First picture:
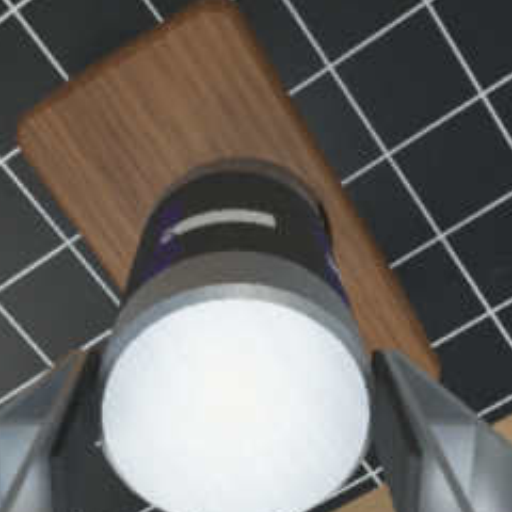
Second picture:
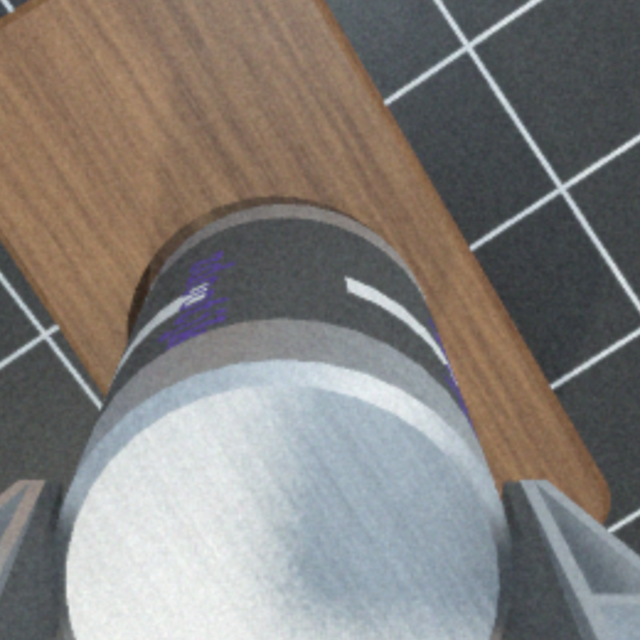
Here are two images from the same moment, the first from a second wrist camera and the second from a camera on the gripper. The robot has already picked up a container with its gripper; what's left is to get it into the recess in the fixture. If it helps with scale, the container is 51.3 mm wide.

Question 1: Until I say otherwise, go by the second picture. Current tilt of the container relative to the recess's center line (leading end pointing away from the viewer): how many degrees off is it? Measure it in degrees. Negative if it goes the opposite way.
-0.5
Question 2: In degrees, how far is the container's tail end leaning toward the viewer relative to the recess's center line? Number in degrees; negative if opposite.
-0.5
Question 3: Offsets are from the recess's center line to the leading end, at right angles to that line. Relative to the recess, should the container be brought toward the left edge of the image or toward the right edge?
It should be brought toward the left edge.
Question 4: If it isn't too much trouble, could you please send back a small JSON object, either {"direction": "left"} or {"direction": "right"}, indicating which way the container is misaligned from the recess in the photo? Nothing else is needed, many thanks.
{"direction": "right"}
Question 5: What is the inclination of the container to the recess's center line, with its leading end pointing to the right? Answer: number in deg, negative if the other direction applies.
0.4
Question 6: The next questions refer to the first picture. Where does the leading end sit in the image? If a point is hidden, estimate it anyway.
(233, 245)
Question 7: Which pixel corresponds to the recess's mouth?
(239, 245)
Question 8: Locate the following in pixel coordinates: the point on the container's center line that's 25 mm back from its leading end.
(234, 285)
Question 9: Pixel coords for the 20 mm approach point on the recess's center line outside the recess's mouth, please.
(240, 277)
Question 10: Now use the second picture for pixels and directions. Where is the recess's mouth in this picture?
(275, 342)
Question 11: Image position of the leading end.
(285, 344)
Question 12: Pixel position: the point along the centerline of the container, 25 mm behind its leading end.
(284, 400)
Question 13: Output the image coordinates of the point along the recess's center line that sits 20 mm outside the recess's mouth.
(275, 384)
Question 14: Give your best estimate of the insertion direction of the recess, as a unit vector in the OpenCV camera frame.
[0.00, -0.20, 0.98]
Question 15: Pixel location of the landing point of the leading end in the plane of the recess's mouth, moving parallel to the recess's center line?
(285, 343)
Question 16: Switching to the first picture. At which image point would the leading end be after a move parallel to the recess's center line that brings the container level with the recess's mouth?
(233, 244)
